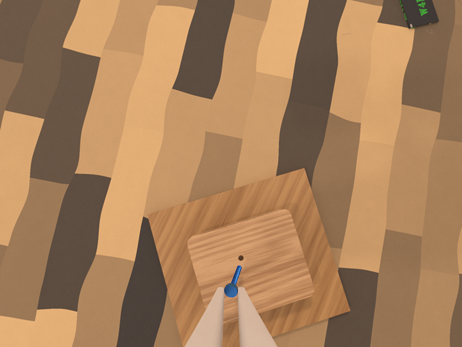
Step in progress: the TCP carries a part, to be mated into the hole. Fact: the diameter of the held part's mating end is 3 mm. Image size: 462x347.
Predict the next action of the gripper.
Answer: Swing the part's back end 14 degrees right and 20 degrees up in the image, pivoting on its leading end. Move the part 2 mm right and 3 mm up in the image. Then guide it straight in.
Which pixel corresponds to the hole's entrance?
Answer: (241, 258)
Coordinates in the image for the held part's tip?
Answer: (239, 267)
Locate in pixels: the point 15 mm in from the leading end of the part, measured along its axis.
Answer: (234, 281)
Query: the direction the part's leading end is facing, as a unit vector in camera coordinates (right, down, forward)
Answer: [0.21, -0.24, 0.95]
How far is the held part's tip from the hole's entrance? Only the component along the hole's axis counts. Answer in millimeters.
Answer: Can't tell exactly when looking along the axis: about 5 to 27 mm. A look from the side would help.
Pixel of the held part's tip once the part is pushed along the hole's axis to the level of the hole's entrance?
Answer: (238, 263)
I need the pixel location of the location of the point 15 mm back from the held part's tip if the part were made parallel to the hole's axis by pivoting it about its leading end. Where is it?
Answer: (241, 272)
